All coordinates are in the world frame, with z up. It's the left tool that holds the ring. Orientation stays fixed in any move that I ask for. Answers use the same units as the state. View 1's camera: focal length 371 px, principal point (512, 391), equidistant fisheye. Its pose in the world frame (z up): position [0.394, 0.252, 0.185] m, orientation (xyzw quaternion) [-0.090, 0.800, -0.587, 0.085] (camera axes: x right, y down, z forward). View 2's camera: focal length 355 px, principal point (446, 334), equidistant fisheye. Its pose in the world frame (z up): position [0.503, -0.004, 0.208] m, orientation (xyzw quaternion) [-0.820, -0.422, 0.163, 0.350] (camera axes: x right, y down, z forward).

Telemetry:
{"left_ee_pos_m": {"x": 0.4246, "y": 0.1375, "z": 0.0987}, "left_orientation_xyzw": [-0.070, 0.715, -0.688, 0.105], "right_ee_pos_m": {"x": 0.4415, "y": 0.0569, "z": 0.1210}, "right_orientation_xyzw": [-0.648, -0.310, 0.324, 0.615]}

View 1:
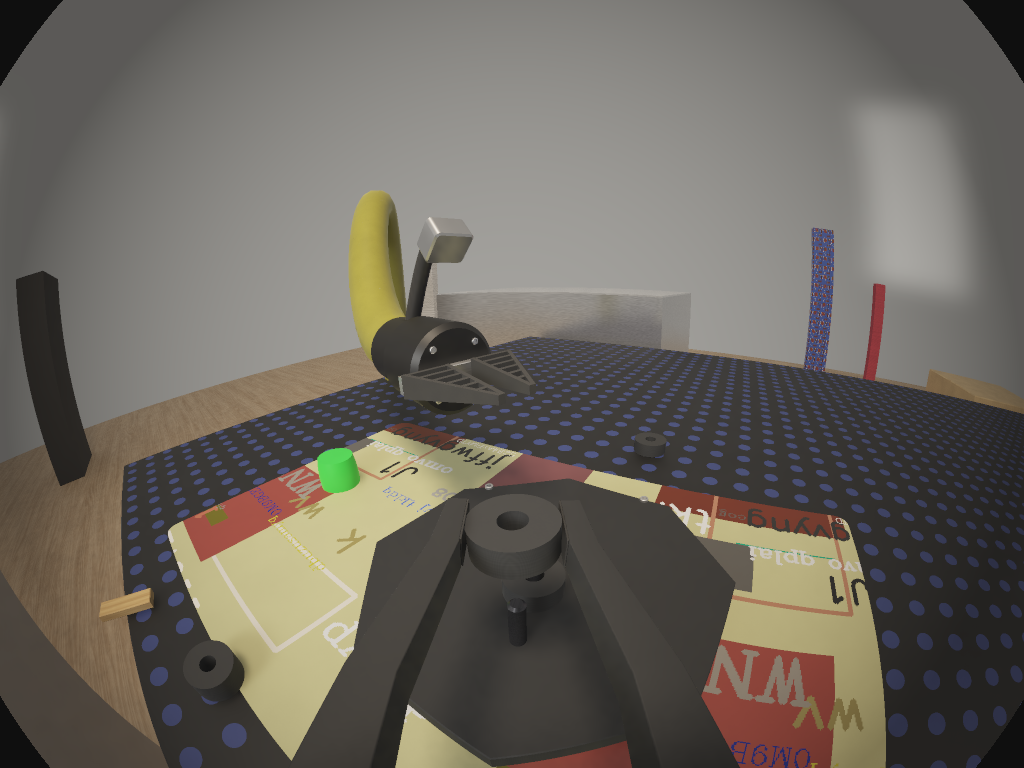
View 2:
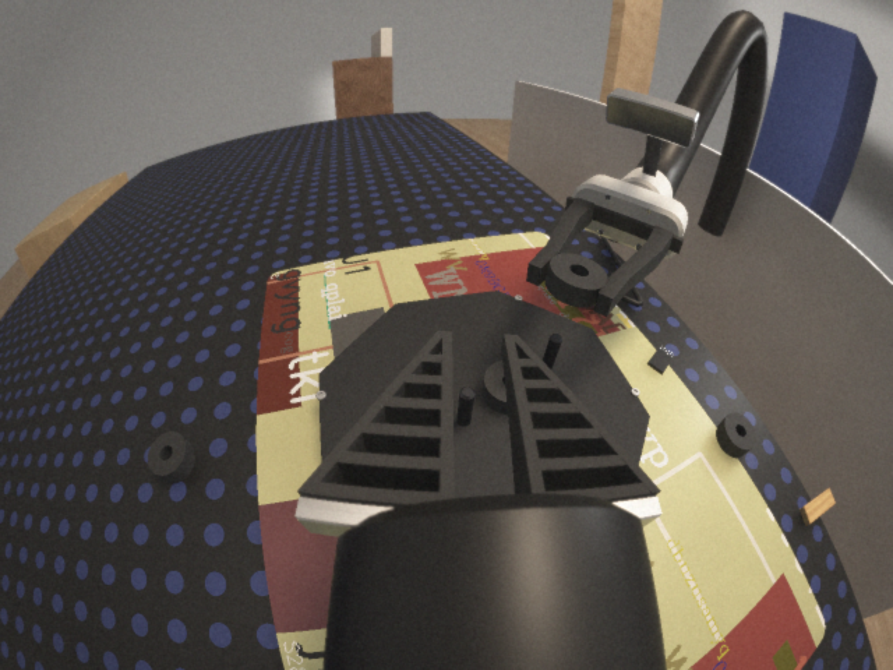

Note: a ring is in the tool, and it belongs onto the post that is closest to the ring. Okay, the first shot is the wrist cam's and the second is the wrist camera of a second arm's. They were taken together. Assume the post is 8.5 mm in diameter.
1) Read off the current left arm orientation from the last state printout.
[-0.070, 0.715, -0.688, 0.105]
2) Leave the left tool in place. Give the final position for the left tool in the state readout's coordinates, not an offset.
{"x": 0.4246, "y": 0.1375, "z": 0.0987}
